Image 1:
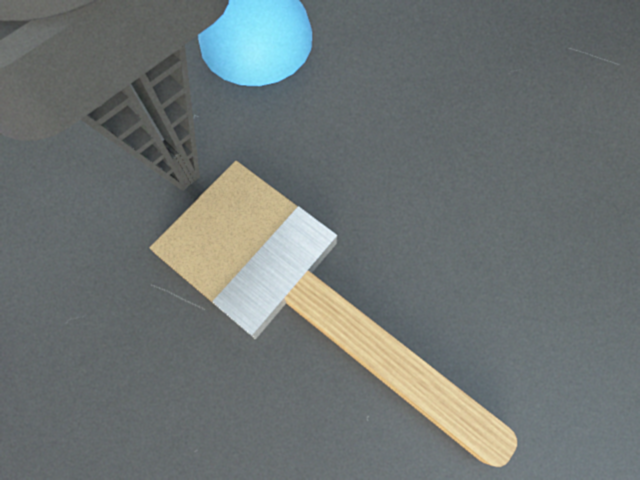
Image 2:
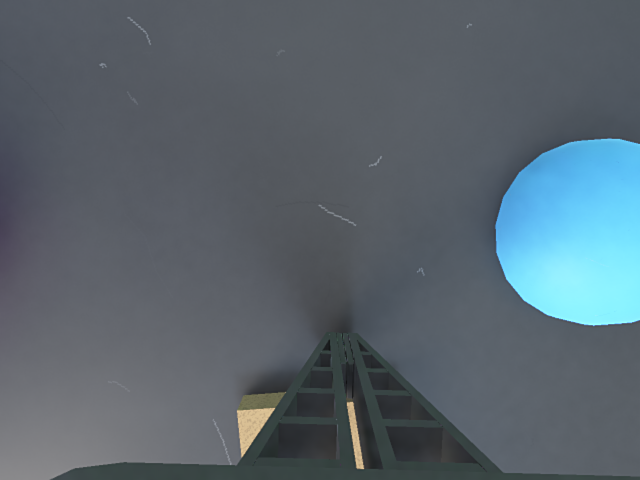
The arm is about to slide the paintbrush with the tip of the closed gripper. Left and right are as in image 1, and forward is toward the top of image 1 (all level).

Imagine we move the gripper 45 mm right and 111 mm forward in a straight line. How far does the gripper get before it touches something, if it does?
About 66 mm
